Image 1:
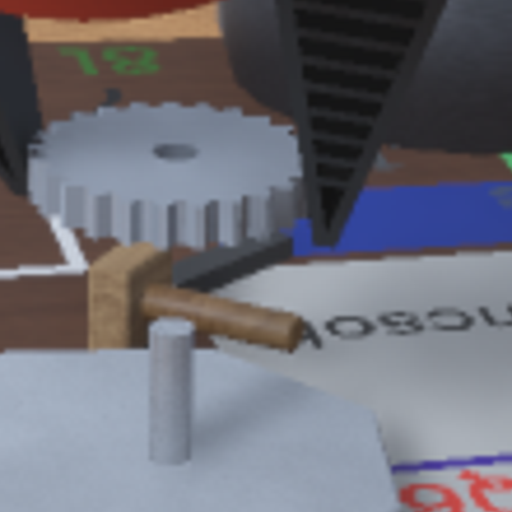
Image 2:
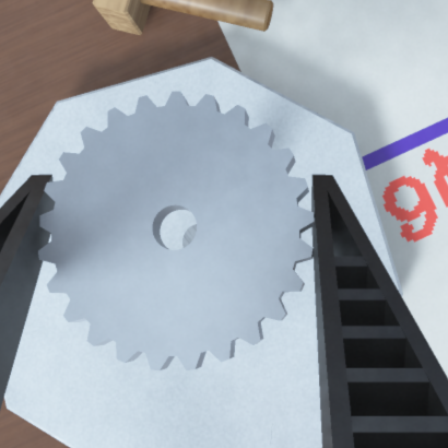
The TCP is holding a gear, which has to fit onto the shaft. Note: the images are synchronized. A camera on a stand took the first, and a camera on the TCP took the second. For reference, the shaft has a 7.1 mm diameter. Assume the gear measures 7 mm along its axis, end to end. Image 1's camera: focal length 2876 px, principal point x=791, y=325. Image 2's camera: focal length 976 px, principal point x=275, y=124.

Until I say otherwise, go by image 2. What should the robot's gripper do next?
It's lined up and straight, so slide it straight on.
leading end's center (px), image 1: x=174, y=193
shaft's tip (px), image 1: x=172, y=327
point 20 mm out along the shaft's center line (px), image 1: x=174, y=215
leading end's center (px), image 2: x=181, y=231
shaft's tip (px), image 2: x=200, y=241
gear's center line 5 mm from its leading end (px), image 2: x=176, y=228
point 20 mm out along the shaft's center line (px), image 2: x=184, y=233
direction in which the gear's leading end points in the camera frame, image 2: [0.06, 0.19, 0.98]
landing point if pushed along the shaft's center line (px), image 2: x=200, y=241
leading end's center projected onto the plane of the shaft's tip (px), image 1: x=172, y=327
